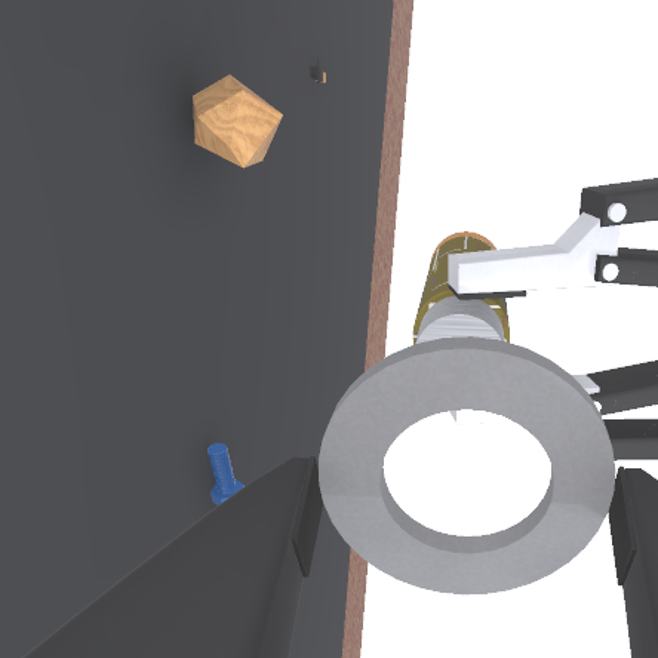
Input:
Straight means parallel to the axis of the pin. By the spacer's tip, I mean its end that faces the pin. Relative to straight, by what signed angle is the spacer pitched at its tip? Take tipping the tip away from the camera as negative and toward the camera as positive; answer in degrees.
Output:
+4°

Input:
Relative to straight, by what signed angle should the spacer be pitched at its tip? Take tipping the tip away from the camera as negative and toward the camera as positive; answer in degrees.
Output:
-4°

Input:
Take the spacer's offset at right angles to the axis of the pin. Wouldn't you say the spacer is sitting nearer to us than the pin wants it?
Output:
Yes

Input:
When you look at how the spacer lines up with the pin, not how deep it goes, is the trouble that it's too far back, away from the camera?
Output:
No

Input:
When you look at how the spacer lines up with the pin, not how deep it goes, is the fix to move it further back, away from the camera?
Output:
Yes

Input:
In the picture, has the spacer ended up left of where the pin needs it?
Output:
No

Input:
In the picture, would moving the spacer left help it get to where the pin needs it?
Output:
Yes
